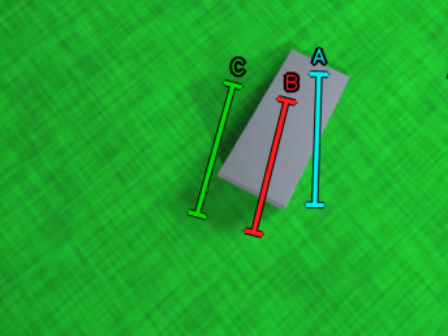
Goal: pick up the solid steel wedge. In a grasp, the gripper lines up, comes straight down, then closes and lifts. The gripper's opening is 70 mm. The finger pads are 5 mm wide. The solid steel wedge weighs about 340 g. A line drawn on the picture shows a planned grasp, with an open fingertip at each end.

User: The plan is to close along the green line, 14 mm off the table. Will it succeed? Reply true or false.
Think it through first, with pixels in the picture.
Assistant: Open fingertips: [197, 214] and [232, 84]
Way in: clear.
Between the pads: nothing. They close 5 mm to the side of it.
Answer: false
